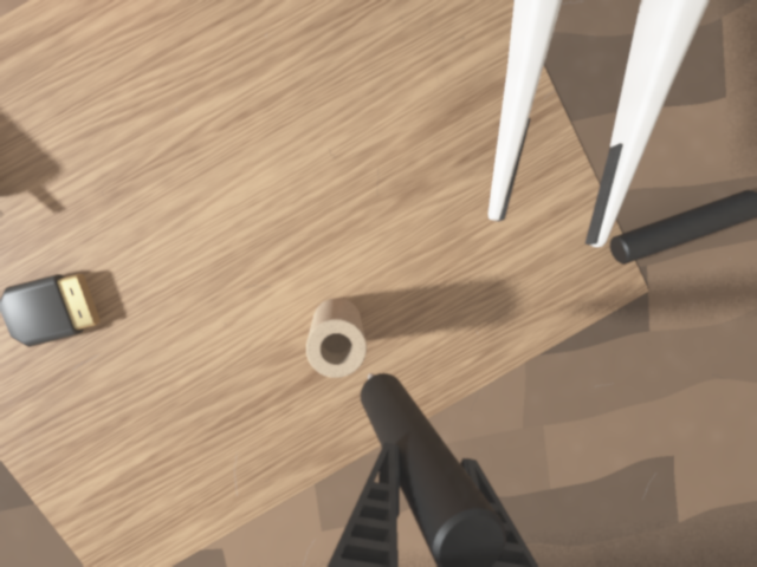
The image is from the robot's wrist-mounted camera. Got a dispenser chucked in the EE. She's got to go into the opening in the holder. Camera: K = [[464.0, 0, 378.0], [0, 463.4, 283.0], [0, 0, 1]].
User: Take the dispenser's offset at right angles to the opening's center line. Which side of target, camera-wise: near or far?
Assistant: Far.
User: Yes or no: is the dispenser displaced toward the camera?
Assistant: No
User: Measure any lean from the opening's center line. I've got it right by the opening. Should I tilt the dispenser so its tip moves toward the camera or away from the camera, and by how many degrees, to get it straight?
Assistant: Tip away from the camera, 3°
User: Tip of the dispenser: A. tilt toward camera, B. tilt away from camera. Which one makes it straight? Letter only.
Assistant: B
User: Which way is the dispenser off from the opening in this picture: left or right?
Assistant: right
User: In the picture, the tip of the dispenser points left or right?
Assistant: left
